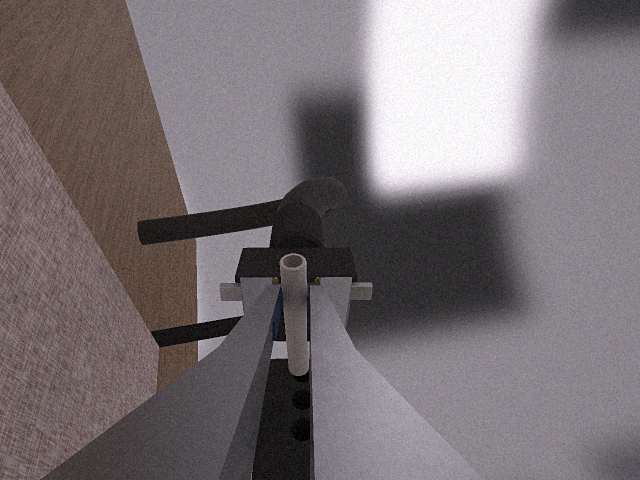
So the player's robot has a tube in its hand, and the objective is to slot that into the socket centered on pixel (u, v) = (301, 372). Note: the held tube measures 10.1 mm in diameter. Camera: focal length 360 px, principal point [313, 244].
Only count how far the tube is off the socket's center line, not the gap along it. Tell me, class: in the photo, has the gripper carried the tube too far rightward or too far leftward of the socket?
It has carried it too far leftward.
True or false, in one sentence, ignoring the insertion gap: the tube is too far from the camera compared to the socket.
False, it is not too far from the camera.
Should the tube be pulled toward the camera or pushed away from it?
pushed
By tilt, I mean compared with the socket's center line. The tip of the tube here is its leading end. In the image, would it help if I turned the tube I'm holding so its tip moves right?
No
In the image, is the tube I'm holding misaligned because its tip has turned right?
Yes
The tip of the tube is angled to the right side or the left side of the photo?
It is angled to the right side.
